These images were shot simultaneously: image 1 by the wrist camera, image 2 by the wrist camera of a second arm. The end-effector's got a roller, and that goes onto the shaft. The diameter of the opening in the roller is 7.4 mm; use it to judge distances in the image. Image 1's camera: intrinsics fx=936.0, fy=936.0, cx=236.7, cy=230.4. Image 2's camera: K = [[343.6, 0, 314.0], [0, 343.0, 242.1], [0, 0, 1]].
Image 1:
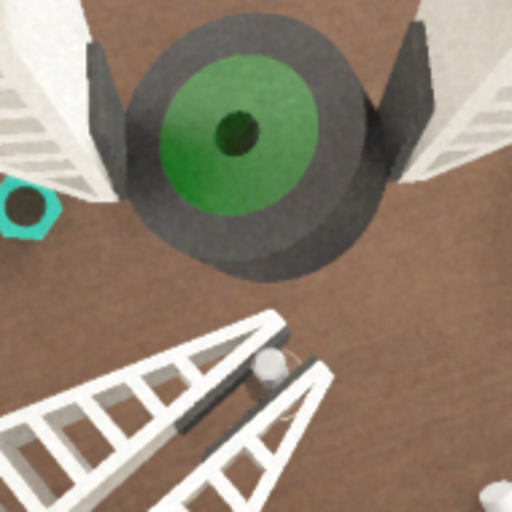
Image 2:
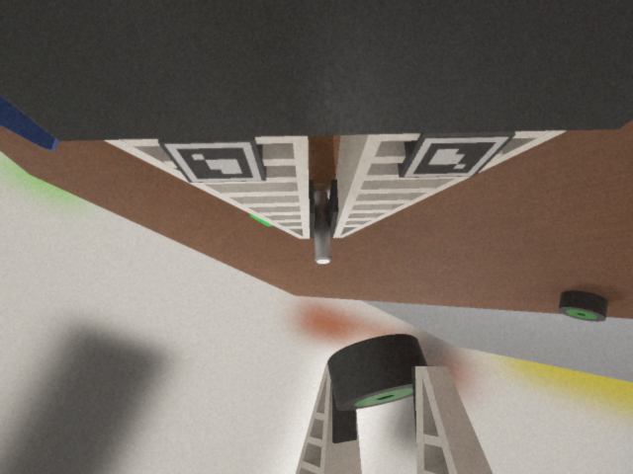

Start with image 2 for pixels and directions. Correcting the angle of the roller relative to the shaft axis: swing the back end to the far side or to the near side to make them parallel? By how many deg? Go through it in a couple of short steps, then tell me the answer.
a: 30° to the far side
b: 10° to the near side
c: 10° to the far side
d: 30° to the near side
If it were straight, the roller would be seen about 86° from end-on
It's seen about 76° from end-on
Its back end leans 86 - 76 = 10° to the near side, so its leading end points to the far side
Answer: c
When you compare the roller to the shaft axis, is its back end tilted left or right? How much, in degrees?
right, 11°
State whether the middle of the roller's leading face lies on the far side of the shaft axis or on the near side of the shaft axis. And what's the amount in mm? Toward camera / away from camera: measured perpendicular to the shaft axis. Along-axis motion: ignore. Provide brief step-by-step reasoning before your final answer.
Leading end at (371, 351), shaft at (323, 261)
Gap along the axis ≈ 34.0 mm
Pushed straight on, it lands at (365, 275)
Its miss has a component of 16.4 px to the far side
Scale that way ≈ 0.68 px/mm
Offset = 16.4 / 0.68 = 24.1 mm
Answer: far side, 24.1 mm
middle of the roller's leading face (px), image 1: (274, 168)
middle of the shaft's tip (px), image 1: (268, 363)
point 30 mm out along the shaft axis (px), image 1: (259, 344)
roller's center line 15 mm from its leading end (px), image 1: (245, 141)
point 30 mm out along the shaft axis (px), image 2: (326, 336)
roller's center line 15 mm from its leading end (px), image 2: (382, 387)
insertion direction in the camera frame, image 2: [-0.03, -0.93, 0.38]
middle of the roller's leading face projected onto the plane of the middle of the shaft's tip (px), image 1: (281, 218)
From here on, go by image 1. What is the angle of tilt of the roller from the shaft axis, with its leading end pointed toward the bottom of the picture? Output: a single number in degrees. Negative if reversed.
-1
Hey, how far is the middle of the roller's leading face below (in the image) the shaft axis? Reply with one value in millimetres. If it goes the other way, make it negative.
-29.8
